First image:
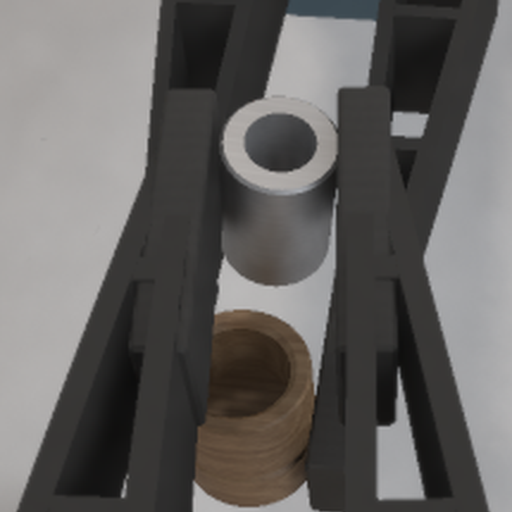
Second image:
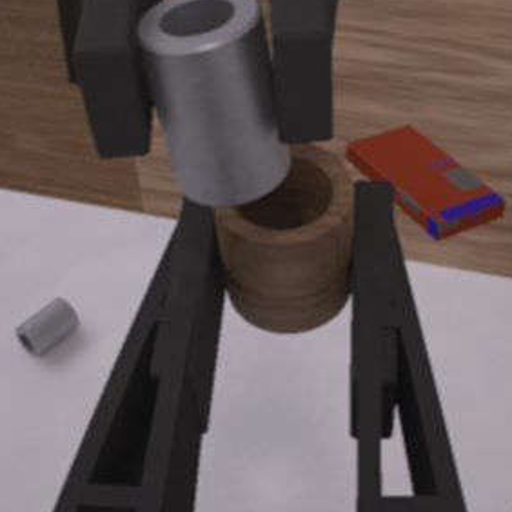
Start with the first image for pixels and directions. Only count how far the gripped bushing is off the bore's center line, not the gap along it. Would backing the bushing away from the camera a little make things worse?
Yes

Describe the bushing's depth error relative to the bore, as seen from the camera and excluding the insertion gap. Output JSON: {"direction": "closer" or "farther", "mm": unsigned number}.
{"direction": "farther", "mm": 9}

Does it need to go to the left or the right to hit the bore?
left

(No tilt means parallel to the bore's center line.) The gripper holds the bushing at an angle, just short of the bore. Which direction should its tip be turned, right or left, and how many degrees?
Right, 5 degrees

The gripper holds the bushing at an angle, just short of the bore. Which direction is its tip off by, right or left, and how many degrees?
Left, 5 degrees

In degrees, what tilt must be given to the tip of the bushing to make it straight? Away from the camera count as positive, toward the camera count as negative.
-8°

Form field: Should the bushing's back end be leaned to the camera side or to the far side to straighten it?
The back end should be leaned 8° to the far side.
